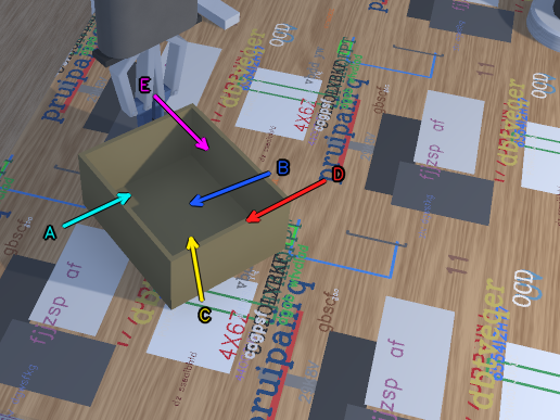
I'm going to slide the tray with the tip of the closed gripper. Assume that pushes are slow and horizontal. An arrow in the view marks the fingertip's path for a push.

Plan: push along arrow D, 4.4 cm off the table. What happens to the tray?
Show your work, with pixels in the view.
The push goes from (324, 180) to (248, 220).
In the view, it goes mostly left.
The center of mass is at (182, 207). Projected to the push's height, it's at (182, 188).
The push's line passes below the center of mass.
Pushing left, below the center of mass, turns it clockwise.
Answer: It slides, and turns clockwise by about 20° (seen from above).
